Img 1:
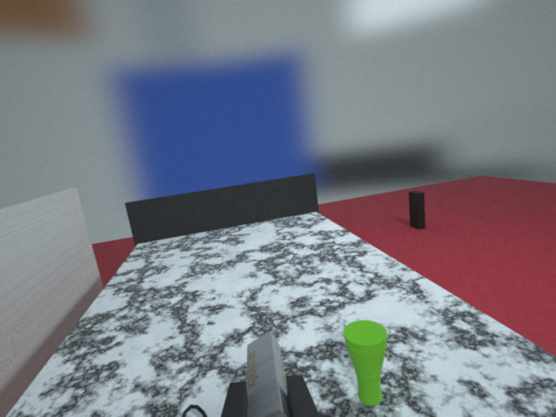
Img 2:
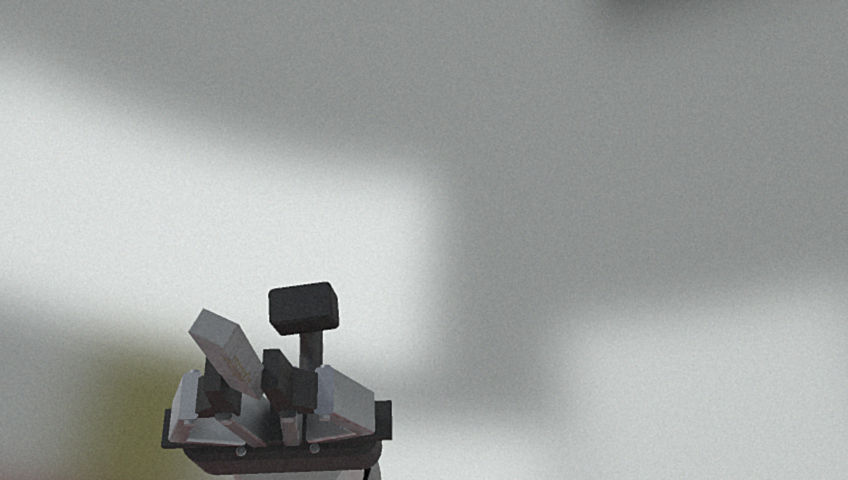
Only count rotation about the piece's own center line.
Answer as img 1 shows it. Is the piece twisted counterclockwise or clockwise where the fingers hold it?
Counterclockwise
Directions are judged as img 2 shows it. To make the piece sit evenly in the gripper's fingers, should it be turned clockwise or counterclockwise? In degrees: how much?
27.2 degrees counterclockwise
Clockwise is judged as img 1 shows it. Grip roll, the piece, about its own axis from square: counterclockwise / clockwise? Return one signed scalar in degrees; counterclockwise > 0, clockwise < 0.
27.2
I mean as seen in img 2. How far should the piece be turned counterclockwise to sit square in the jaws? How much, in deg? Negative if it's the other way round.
27.2
